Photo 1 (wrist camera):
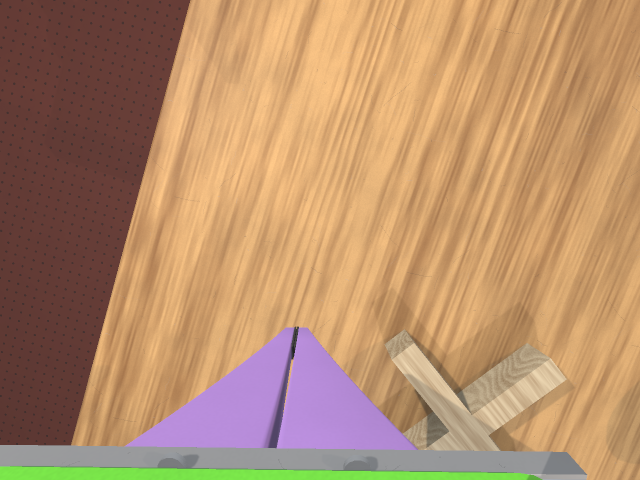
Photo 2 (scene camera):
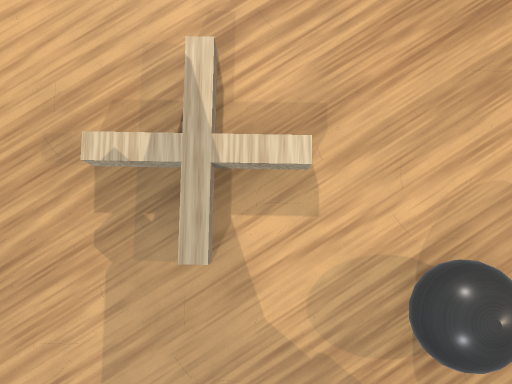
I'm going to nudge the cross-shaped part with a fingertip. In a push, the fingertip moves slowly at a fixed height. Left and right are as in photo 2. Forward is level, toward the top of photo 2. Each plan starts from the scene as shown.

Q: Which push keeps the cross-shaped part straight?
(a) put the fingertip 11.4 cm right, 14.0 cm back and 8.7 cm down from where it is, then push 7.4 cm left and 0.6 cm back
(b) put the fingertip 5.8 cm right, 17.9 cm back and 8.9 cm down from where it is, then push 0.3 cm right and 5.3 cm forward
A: (a)
